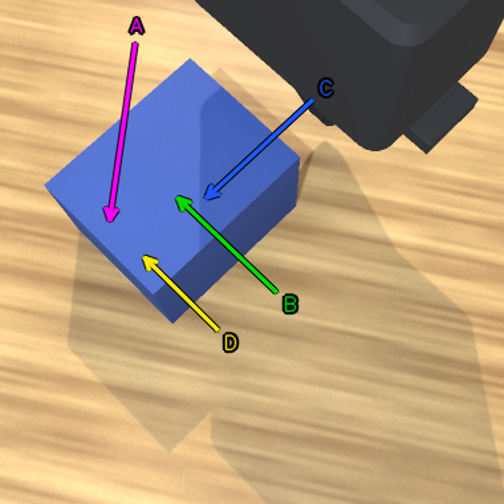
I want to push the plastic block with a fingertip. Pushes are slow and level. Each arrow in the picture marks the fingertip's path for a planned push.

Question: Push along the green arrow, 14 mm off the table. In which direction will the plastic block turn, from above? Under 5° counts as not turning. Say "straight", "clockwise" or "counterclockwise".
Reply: straight
